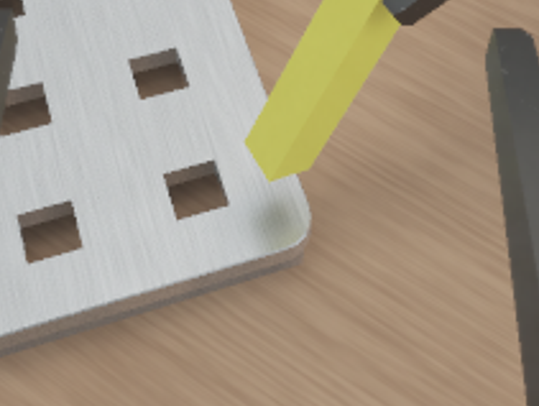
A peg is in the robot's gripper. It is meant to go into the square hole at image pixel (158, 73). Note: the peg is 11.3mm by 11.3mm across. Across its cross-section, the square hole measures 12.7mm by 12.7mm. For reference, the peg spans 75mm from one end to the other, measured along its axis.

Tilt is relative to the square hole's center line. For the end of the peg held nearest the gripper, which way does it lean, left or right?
right

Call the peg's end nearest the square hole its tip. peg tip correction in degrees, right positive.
19.9

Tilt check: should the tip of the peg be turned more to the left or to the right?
right

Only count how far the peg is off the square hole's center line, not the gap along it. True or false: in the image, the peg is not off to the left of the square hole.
True

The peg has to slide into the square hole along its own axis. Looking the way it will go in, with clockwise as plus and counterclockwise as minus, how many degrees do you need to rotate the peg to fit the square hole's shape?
+12.7°

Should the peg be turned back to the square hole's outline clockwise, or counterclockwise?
clockwise

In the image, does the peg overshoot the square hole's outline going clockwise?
No.

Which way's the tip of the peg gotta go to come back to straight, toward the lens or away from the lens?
Away

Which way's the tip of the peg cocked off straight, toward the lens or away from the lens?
Toward

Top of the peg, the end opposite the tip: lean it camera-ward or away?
Camera-ward

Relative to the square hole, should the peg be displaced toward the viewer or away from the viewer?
Away from the viewer

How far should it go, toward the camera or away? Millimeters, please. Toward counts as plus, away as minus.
-35 mm
